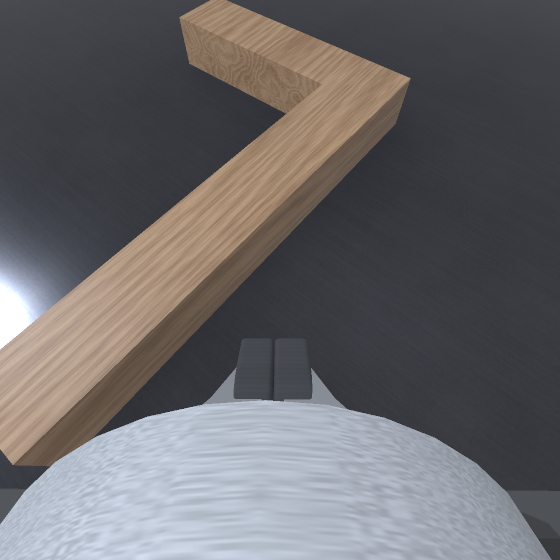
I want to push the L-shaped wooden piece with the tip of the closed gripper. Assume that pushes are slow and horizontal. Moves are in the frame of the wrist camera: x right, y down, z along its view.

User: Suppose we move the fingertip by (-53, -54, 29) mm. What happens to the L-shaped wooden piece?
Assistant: It slides, and turns clockwise by about 35° (seen from above).

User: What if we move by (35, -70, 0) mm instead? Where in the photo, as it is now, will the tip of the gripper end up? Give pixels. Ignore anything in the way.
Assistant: (408, 89)

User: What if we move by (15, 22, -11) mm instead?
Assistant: (339, 465)

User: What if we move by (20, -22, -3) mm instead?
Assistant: (356, 274)
